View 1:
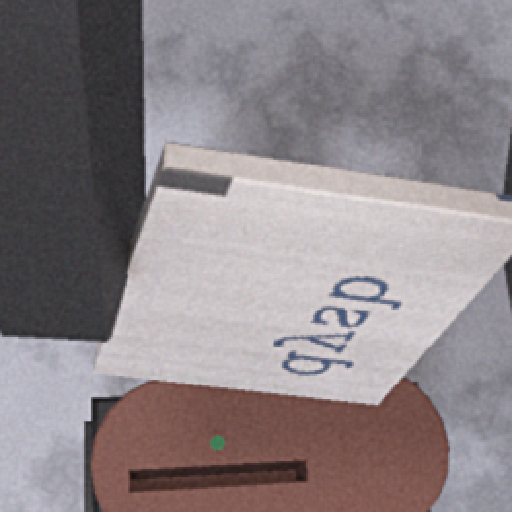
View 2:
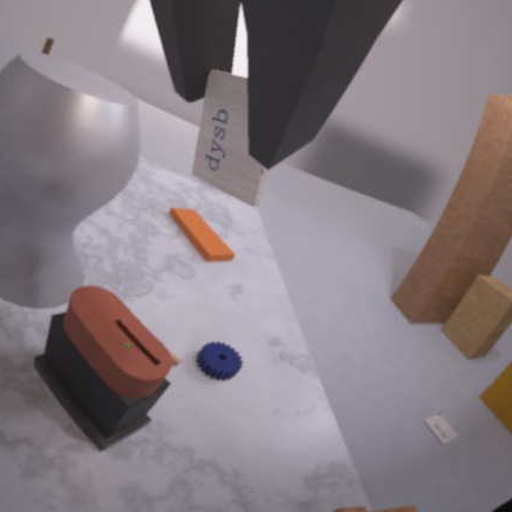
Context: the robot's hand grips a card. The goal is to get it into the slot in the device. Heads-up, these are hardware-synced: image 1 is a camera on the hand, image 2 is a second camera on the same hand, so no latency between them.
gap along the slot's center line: 75 mm
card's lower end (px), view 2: [222, 189]
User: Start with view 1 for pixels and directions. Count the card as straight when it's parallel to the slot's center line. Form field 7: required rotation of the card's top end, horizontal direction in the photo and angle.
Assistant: Left, 8.9°
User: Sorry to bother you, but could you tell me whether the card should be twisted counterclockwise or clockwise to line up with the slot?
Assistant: Counterclockwise
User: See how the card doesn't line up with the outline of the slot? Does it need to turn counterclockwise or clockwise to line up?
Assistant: counterclockwise
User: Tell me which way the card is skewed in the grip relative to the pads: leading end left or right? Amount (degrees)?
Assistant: left, 14.8°
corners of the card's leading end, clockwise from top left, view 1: [95, 349], [375, 382], [376, 405], [92, 373]
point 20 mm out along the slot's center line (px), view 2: [151, 312]
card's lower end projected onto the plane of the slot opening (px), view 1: [199, 476]
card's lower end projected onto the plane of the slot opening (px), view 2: [141, 346]
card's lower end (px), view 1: [238, 378]
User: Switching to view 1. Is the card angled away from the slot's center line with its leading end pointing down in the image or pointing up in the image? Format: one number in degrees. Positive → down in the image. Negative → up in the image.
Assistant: 11.5
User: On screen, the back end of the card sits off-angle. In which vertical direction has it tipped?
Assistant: Up
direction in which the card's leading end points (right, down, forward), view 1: [-0.26, 0.52, 0.81]
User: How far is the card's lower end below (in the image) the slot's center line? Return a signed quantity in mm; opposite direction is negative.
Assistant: 0
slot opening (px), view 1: [219, 475]
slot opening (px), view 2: [136, 341]
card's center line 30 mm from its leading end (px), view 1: [347, 199]
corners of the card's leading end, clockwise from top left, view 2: [191, 174], [196, 173], [258, 206], [253, 208]
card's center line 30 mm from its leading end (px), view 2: [242, 84]
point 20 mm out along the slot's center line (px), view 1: [228, 457]
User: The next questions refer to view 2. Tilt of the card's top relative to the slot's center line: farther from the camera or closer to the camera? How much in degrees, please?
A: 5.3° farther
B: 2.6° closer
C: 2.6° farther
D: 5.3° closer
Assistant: D
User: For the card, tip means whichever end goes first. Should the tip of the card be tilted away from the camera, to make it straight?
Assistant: No
